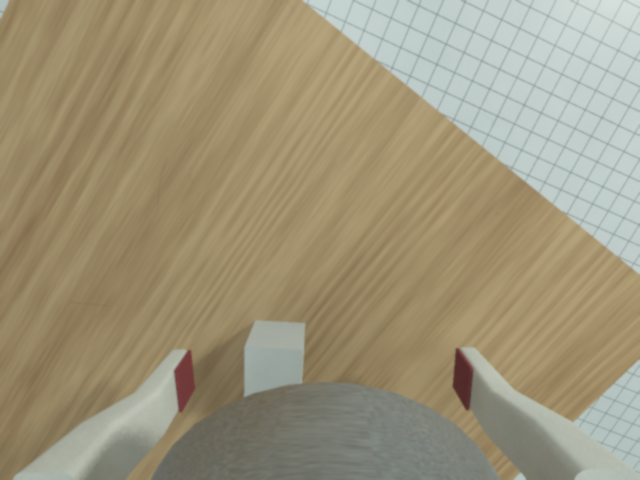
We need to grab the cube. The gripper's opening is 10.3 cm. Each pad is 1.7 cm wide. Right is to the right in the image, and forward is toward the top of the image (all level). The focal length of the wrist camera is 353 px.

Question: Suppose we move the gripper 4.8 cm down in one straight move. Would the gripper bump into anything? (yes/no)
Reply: yes

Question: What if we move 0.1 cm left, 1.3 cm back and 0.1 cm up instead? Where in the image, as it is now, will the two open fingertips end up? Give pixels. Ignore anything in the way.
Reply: [192, 399] and [448, 397]

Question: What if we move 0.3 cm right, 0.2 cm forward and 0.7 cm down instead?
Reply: [205, 355] and [453, 353]
